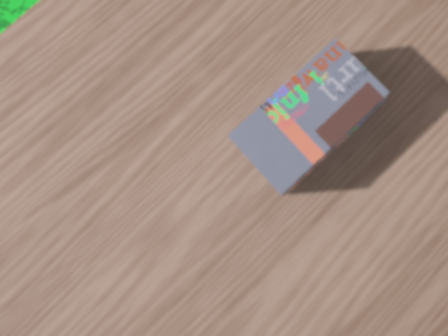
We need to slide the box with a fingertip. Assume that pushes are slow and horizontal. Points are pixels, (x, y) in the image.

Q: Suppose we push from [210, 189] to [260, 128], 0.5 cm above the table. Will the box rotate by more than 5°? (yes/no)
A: yes
